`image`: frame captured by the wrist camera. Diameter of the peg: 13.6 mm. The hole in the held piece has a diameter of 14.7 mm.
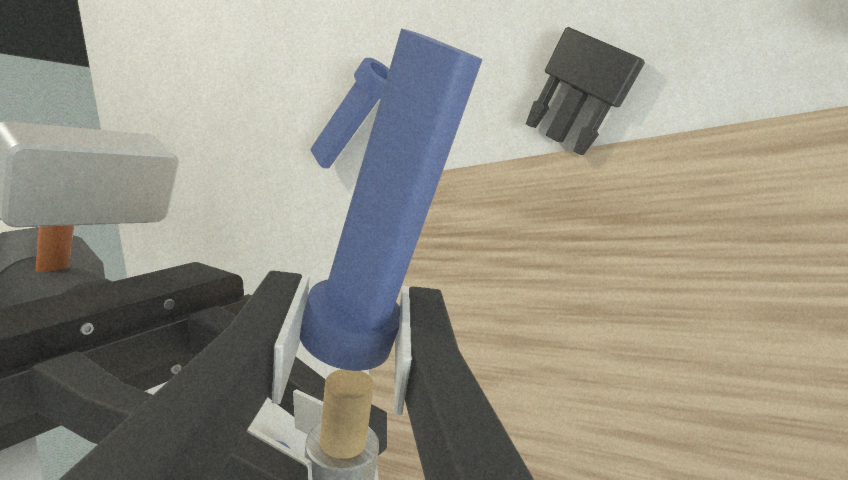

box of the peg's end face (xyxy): [325, 368, 373, 398]
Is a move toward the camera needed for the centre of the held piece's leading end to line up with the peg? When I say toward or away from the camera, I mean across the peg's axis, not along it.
no
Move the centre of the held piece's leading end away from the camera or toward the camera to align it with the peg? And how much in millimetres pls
5 mm away
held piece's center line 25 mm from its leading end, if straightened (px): [354, 251]
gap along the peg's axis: 17 mm
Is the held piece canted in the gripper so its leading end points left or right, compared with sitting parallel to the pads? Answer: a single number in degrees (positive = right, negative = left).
-10
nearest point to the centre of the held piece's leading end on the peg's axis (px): [355, 330]
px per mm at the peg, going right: 3.6
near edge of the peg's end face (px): [348, 398]
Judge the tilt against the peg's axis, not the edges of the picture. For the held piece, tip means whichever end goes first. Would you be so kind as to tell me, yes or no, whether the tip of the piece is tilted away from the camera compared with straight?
Yes
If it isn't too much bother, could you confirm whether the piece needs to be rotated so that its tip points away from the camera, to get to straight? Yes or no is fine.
No
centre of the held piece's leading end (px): [345, 339]
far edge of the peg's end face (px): [351, 368]
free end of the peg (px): [349, 383]
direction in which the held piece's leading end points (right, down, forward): [-0.31, 0.87, 0.39]
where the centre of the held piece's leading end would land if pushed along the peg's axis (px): [339, 393]
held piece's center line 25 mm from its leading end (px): [371, 257]
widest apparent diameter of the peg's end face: 48 px
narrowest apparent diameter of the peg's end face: 30 px
